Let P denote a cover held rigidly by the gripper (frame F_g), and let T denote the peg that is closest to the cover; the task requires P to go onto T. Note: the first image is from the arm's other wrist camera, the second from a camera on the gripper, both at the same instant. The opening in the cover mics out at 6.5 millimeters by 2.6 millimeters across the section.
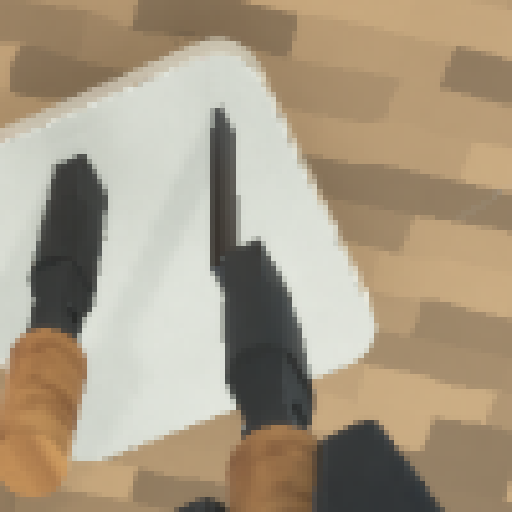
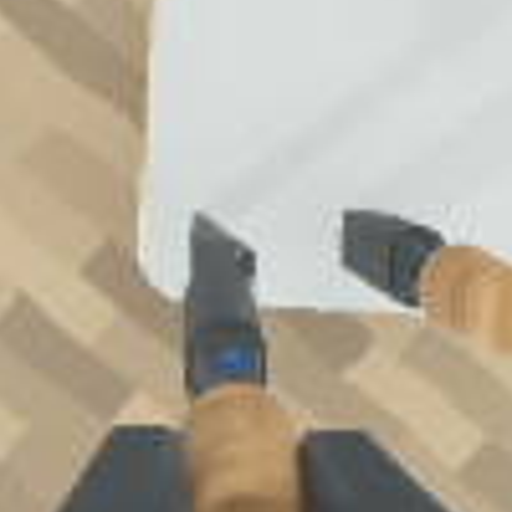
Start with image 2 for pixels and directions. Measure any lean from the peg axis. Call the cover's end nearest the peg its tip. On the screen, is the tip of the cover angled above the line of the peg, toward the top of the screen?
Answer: Yes
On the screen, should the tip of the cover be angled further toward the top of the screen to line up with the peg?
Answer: No
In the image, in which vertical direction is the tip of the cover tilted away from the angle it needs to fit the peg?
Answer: Up
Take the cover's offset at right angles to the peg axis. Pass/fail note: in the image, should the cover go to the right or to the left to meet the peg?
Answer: To the right
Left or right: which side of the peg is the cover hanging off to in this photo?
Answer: left
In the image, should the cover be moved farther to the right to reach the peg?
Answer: Yes
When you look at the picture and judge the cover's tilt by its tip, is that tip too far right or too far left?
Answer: The tip is too far right.
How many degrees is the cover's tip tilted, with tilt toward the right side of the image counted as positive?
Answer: 5°
